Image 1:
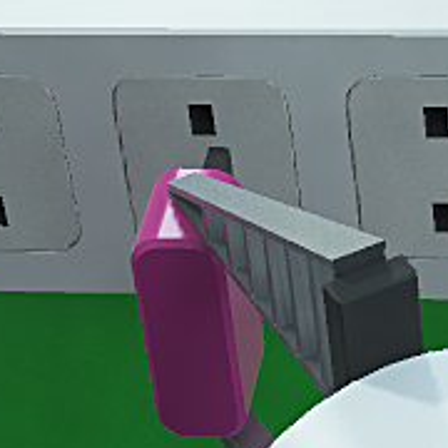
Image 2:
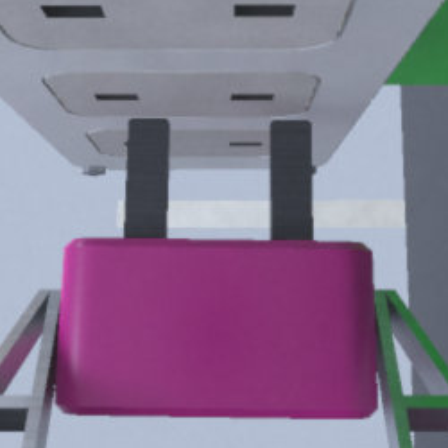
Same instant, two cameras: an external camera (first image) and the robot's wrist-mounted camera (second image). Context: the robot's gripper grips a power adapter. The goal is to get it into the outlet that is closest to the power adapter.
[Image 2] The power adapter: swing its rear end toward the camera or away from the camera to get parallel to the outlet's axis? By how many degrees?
away, 1°
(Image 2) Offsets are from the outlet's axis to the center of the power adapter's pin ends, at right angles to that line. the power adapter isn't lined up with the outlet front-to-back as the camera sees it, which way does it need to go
back, away from the camera
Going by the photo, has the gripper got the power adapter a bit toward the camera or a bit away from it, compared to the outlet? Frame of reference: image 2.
A bit toward the camera, 4.0 mm.
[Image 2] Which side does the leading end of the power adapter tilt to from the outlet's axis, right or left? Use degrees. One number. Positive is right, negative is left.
1
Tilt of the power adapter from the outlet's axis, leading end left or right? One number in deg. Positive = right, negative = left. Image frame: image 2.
1
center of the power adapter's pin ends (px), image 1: (228, 207)
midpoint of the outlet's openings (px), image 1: (209, 168)
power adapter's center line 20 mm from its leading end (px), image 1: (210, 270)
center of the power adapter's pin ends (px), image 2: (219, 121)
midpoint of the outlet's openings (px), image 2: (184, 97)
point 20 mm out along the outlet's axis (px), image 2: (183, 222)
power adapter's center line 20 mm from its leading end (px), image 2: (218, 251)
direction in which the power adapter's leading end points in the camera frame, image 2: [0.01, -0.96, 0.30]
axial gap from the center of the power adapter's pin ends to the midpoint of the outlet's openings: 4.7 mm
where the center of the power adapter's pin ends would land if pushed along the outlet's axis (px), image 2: (219, 91)
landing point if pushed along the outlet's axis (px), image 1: (232, 192)
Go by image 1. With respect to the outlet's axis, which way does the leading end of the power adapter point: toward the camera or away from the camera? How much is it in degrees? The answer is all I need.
away, 1°
